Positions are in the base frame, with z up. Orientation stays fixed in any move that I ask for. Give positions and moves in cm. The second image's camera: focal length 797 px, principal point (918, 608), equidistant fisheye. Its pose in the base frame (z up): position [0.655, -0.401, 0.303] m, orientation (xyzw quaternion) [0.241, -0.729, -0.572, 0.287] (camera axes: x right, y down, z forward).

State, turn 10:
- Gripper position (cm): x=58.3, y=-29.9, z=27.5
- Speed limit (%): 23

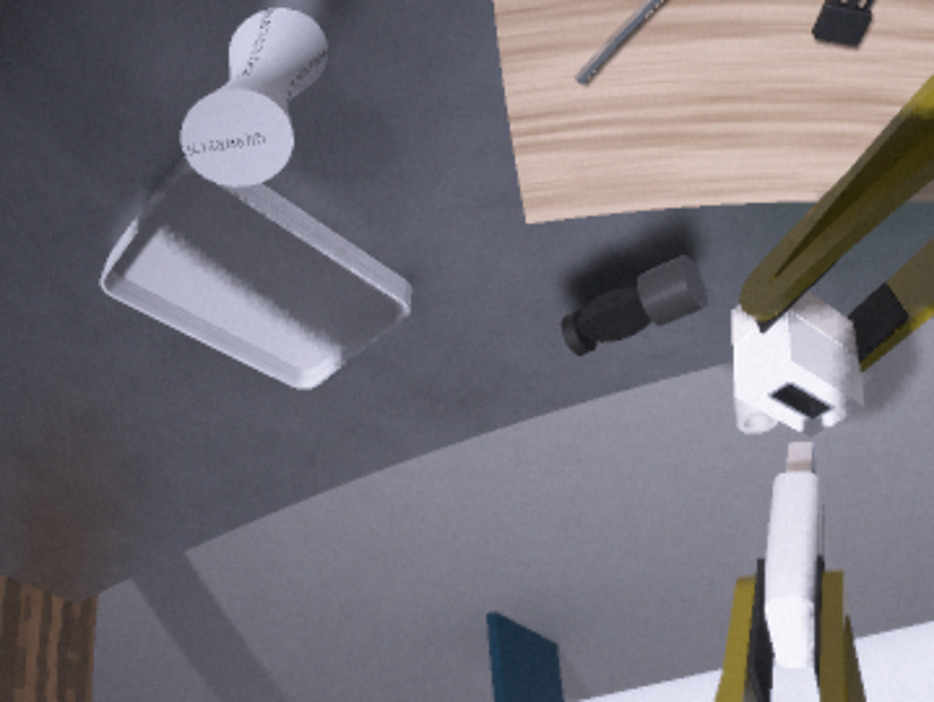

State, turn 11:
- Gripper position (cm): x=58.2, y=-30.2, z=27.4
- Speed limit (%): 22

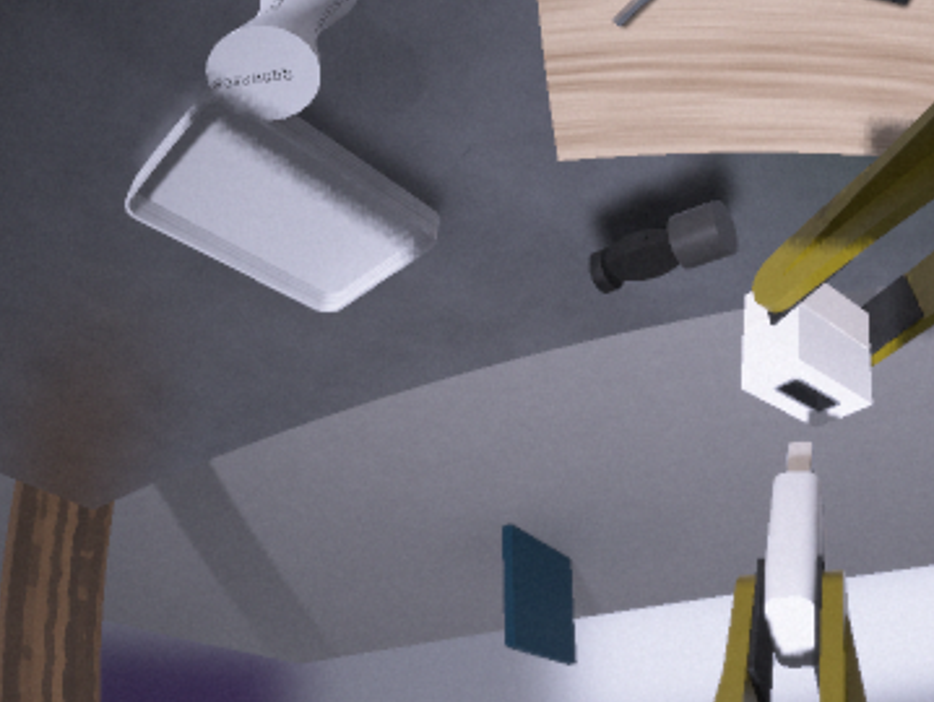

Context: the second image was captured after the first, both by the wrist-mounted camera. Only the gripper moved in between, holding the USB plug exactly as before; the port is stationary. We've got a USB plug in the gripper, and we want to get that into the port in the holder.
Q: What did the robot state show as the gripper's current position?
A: x=58.2, y=-30.2, z=27.4
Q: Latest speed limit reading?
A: 22%
